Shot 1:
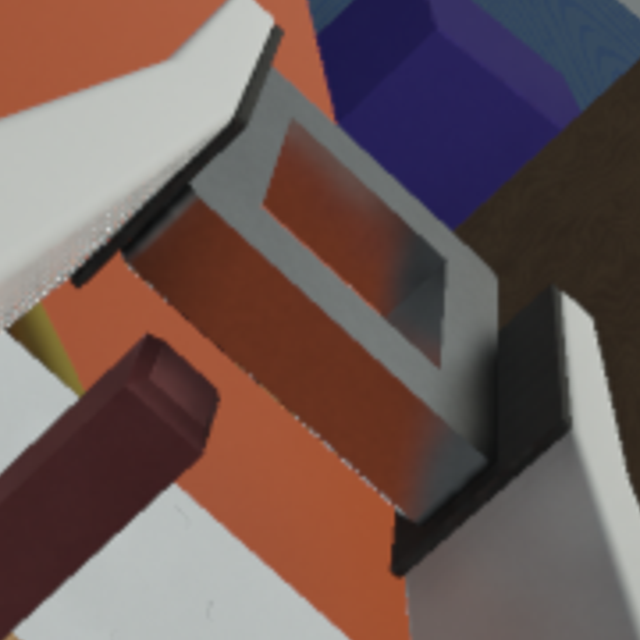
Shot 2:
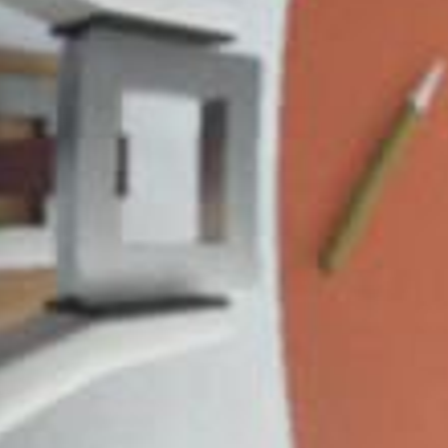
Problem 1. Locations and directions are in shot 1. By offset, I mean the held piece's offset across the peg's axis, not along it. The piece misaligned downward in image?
Yes

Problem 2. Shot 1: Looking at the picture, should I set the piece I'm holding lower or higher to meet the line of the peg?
higher

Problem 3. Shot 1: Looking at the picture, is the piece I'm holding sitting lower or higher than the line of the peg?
lower
